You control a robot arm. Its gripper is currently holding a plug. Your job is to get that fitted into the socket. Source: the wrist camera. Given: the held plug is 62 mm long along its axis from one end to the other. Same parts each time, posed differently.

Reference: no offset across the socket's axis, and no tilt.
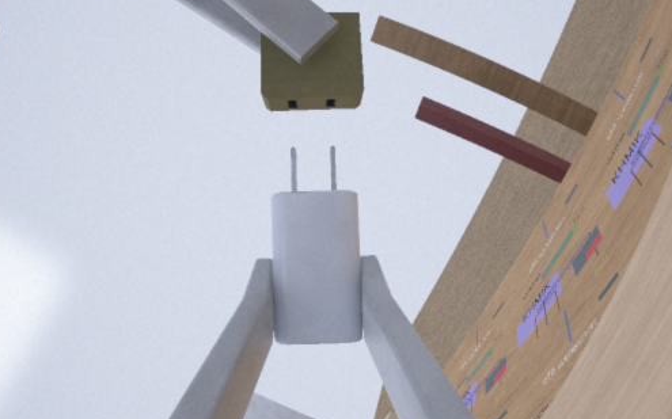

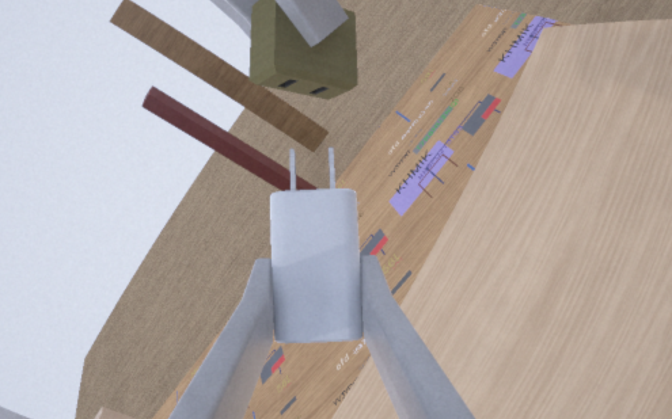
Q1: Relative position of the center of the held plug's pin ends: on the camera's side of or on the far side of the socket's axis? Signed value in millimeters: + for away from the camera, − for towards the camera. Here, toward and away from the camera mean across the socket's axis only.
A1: 2.7
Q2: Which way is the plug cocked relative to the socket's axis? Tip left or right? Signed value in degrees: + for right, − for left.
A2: -2
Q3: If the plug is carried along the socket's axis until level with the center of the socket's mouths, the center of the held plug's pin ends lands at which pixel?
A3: [311, 89]
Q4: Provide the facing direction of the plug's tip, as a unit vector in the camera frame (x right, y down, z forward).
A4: [-0.04, -0.99, 0.16]

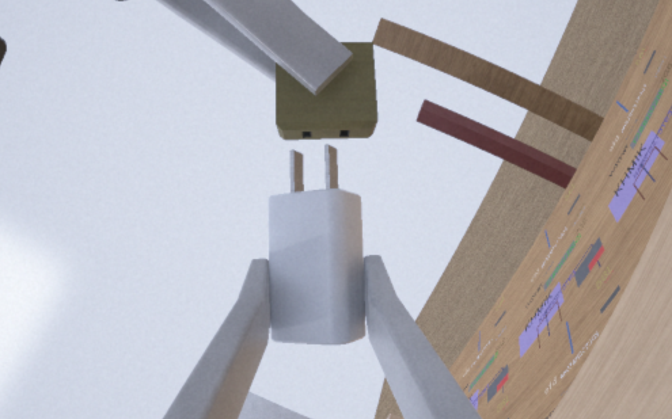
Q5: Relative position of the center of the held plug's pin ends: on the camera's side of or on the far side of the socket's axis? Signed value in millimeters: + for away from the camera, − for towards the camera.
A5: -4.3
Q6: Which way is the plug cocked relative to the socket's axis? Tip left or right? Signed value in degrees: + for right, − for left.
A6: 0
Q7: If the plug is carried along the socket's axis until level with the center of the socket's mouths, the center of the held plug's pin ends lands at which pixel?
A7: [312, 130]
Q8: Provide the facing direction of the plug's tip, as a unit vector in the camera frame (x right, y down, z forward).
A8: [-0.03, -0.99, 0.12]

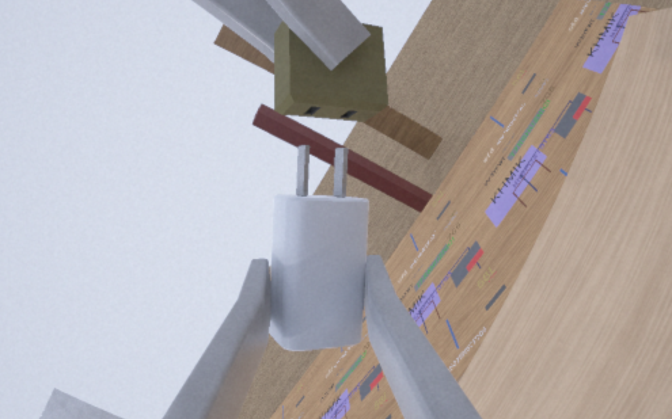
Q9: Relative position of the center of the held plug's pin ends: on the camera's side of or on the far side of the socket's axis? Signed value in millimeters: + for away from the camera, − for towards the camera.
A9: -3.1
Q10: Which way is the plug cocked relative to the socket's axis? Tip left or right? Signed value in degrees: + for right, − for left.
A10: 4
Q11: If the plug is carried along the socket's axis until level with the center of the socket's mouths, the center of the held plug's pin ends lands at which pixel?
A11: [321, 109]
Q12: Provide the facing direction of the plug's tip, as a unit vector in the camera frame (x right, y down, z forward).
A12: [0.04, -1.00, -0.08]

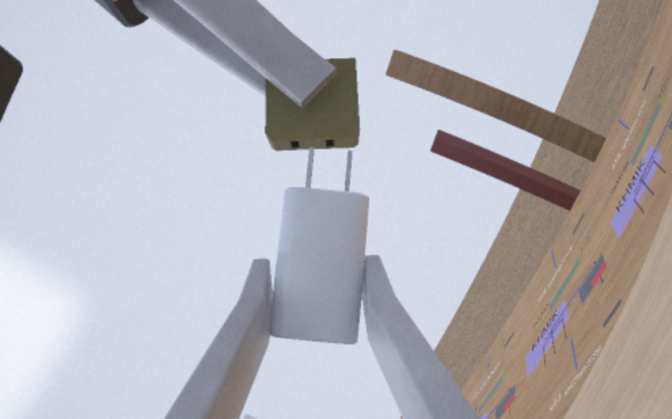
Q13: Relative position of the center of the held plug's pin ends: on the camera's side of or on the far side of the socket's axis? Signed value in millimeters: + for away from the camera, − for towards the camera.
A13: -13.7
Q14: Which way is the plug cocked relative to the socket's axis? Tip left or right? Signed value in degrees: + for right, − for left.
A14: 7
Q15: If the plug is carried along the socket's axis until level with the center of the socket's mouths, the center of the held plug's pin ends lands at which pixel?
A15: [330, 130]
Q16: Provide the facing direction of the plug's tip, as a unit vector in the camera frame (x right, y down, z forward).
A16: [0.09, -0.98, 0.18]

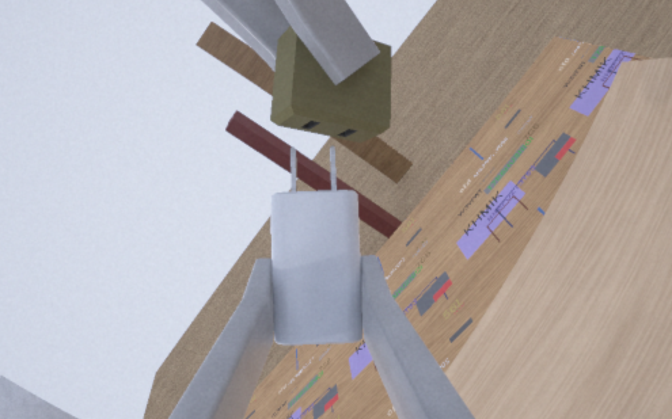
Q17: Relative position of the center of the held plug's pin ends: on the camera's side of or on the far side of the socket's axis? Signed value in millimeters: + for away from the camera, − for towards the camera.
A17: 11.6
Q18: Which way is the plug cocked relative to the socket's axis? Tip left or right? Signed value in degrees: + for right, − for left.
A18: -5
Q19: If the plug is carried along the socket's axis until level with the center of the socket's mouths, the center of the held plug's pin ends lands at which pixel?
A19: [313, 139]
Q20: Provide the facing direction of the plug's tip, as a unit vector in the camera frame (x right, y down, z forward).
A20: [-0.03, -0.99, 0.11]

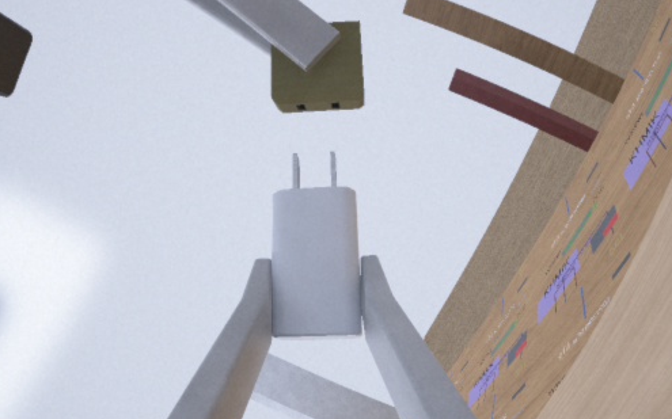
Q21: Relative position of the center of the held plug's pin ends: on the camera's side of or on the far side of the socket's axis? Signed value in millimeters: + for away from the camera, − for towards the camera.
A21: -9.9
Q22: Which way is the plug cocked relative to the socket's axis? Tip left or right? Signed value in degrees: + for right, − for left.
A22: 1
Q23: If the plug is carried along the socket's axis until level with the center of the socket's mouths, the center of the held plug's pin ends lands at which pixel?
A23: [312, 99]
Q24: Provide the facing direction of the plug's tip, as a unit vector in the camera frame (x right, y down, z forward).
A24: [-0.02, -0.95, 0.30]

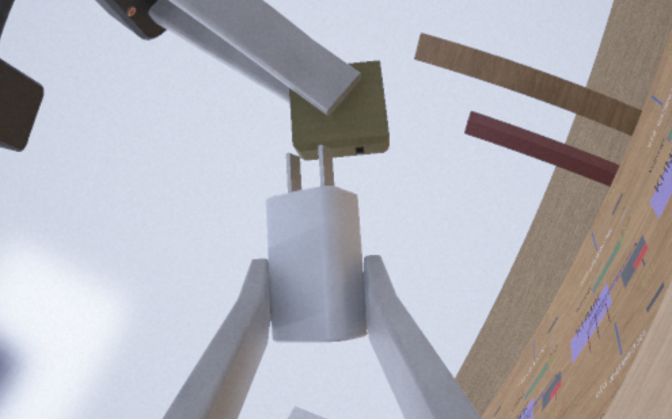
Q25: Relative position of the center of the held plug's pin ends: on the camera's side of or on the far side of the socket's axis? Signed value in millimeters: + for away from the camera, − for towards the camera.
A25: -10.9
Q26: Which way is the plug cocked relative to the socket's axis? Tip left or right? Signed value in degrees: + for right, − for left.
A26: 1
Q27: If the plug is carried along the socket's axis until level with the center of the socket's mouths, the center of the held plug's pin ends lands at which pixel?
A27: [308, 145]
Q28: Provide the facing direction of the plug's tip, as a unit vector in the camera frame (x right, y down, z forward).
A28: [-0.06, -0.98, 0.17]
